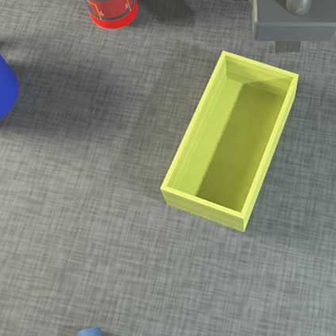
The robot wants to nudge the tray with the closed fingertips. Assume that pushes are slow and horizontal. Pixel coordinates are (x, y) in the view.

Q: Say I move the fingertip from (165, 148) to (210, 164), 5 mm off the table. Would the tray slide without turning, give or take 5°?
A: No.
